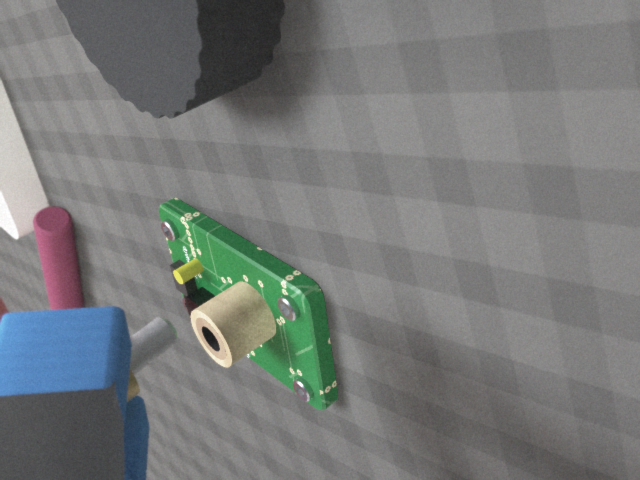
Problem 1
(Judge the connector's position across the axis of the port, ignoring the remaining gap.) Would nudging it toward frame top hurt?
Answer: Yes
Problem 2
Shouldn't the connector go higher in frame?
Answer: No
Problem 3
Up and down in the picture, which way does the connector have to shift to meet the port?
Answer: Down
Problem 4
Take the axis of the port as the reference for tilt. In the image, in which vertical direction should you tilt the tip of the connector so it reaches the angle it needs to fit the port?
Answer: Down
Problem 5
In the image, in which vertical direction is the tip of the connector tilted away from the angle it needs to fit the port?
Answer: Up
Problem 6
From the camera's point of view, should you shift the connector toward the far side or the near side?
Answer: The far side
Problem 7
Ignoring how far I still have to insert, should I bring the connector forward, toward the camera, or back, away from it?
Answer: I should bring it back.
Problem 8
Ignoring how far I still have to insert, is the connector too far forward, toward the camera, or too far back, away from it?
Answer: It's too far forward.
